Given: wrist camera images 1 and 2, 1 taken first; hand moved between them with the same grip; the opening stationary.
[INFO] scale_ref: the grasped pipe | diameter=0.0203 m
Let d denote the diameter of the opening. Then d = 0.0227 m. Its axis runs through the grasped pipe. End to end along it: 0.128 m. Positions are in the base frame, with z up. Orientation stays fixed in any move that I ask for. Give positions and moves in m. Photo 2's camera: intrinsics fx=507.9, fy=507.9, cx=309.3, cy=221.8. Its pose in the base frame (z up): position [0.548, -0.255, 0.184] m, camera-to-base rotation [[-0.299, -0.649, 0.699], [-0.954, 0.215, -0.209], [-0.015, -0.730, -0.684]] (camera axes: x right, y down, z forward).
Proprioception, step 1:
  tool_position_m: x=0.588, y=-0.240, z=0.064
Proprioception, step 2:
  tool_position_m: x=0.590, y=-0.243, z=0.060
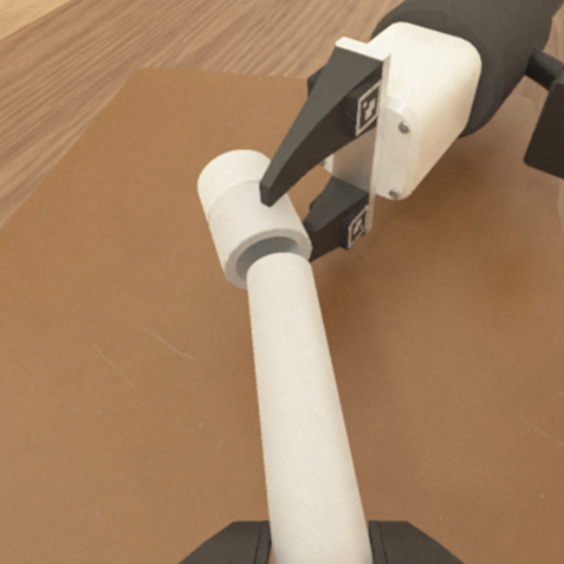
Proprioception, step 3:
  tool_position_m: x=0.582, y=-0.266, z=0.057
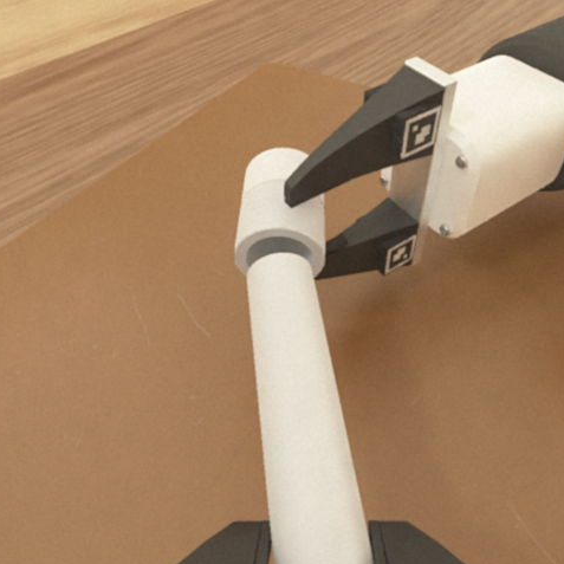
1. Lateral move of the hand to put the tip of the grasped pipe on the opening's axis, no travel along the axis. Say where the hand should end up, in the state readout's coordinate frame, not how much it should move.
x=0.582, y=-0.265, z=0.053
